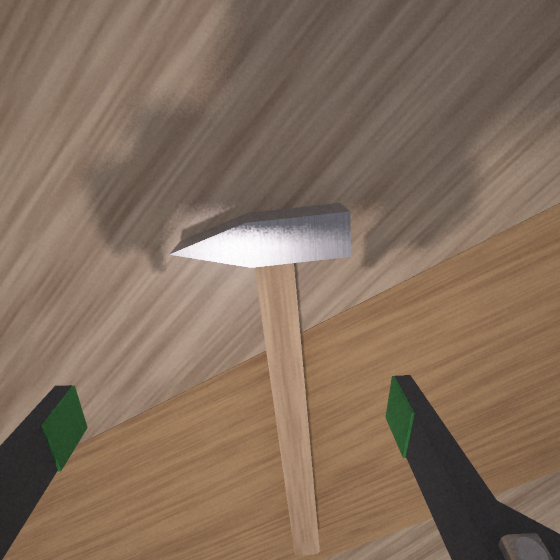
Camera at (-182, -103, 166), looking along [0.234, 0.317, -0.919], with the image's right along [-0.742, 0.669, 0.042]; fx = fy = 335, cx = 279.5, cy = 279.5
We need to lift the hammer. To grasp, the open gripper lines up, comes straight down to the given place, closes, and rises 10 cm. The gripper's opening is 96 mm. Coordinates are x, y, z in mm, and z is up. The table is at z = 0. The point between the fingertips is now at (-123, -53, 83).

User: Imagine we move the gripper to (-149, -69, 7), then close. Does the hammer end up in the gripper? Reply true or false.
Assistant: true

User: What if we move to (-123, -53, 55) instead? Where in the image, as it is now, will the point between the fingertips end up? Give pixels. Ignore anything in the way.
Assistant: (241, 350)

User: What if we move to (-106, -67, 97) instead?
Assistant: (153, 442)

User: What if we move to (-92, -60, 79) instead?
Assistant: (158, 429)

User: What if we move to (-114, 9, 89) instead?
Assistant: (340, 520)
